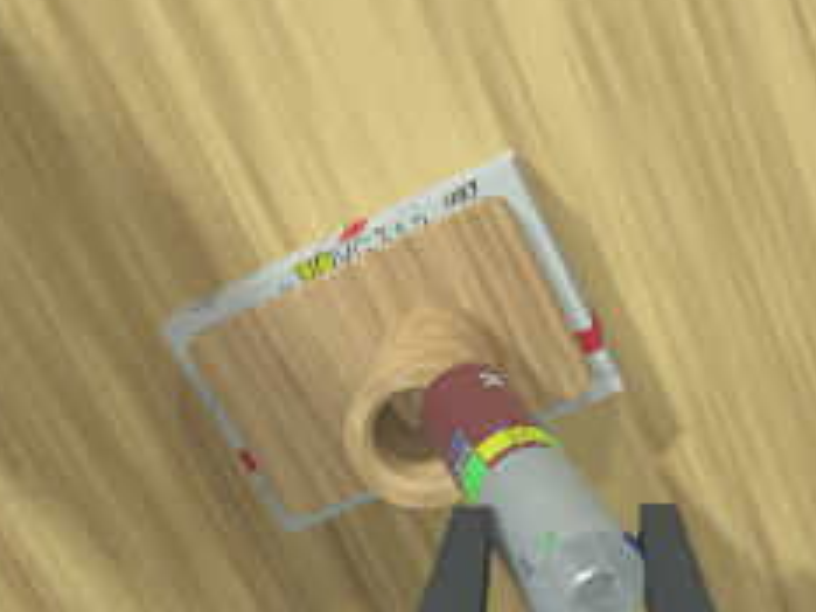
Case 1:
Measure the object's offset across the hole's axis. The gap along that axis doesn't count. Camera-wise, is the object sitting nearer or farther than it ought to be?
nearer
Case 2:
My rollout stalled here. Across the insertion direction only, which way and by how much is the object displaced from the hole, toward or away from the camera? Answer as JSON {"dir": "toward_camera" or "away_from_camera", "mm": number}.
{"dir": "toward_camera", "mm": 12.2}
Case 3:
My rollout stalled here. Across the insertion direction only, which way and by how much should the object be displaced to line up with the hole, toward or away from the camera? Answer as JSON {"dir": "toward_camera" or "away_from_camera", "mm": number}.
{"dir": "away_from_camera", "mm": 12.2}
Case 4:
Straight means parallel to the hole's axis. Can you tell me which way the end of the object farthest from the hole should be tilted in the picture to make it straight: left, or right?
Left
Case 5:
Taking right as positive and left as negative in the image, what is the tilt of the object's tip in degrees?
-19°
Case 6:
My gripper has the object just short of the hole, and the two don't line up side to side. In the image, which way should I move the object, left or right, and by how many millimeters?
Left, 7.5 mm
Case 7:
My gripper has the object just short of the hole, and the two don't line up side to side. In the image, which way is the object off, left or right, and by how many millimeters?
Right, 7.5 mm
